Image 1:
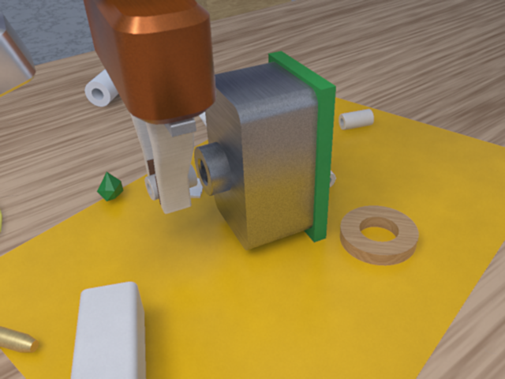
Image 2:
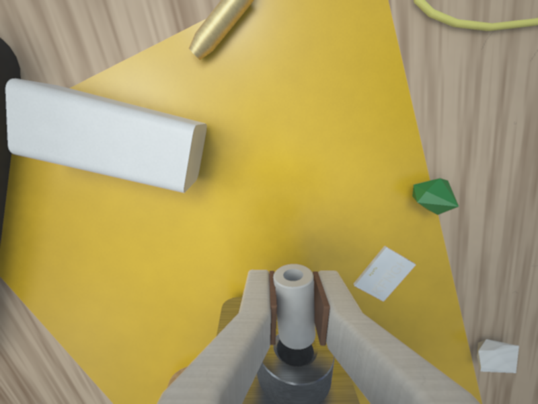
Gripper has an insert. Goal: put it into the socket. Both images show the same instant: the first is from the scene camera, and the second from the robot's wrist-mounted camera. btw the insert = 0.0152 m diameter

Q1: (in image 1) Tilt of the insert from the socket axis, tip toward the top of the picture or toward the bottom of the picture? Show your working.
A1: Tip at (192, 174)
20 mm back along its center line: (162, 184)
If it were straight, that would be at (161, 183)
The difference has a component of 1.6 px toward the bottom of the picture
At about 1.61 px/mm, that's 1.6 / 1.61 = 1.0 mm
Its rear end leans asin(1.0 / 20) = 3° that way, so its tip points toward the top of the picture
=> up
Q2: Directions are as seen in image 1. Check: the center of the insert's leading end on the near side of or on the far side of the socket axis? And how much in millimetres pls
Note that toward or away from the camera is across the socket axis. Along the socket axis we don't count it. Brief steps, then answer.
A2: Image 1: tip at (192, 174), socket at (202, 171)
Image 2: tip at (296, 333), socket at (295, 346)
Let g be the gap along the axis, d the offset away from image 1's camera, and s the offset downward in image 1
s ≈ -0.1 mm
In image 1 it looks 6.9 mm out along the axis: 0.97 g + 0.23 d = 6.9
In image 2 it looks 0.3 mm across the axis (right is positive): 0.7 d - 0.72 s = 0.3
Solving: g = 7.0 mm, d = 0.3 mm
=> far side, 0.3 mm
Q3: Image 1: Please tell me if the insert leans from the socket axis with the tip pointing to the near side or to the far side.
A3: far side
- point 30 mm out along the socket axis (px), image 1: (157, 184)
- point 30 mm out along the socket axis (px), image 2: (299, 286)
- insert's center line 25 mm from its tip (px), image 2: (293, 283)
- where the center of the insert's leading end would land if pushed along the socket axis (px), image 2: (295, 346)
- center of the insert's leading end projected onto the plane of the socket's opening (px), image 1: (202, 171)
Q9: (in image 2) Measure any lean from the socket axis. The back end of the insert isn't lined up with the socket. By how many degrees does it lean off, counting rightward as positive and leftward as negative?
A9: -6°
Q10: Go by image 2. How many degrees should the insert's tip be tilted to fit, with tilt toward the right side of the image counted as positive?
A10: -6°
